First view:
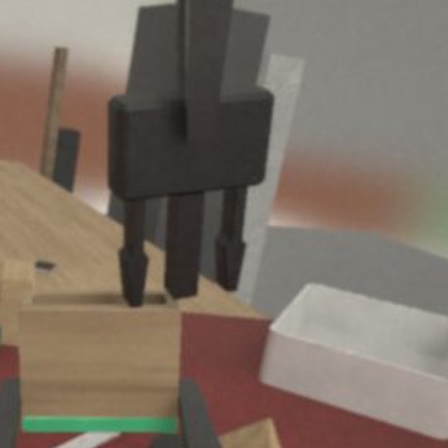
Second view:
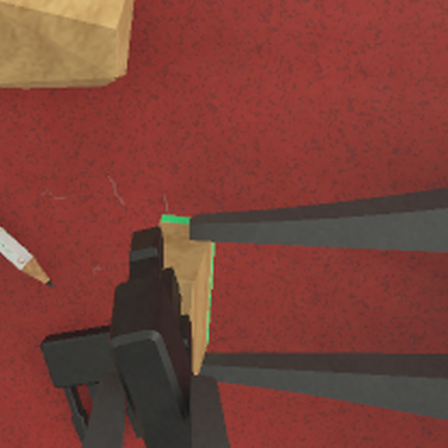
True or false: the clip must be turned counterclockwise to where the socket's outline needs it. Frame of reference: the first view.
False

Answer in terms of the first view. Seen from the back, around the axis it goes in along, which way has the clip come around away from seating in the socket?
Counterclockwise

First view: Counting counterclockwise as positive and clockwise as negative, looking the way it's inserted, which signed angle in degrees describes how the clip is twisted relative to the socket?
17°

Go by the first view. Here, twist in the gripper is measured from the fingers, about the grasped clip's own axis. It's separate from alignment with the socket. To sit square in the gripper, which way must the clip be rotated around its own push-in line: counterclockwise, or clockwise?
It must be rotated clockwise, by 17 degrees.

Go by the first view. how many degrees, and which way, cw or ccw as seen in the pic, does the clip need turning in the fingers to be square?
17° cw

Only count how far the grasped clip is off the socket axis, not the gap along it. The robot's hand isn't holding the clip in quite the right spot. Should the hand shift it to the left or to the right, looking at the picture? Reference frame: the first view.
It should shift it to the left.

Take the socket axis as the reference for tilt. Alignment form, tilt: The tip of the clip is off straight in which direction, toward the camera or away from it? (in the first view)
The tip is off straight by 11° away from the camera.

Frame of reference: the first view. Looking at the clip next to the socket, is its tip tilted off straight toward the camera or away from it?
Its tip is tilted off away from the camera.

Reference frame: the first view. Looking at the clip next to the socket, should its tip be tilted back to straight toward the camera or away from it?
Its tip should be tilted back toward the camera.
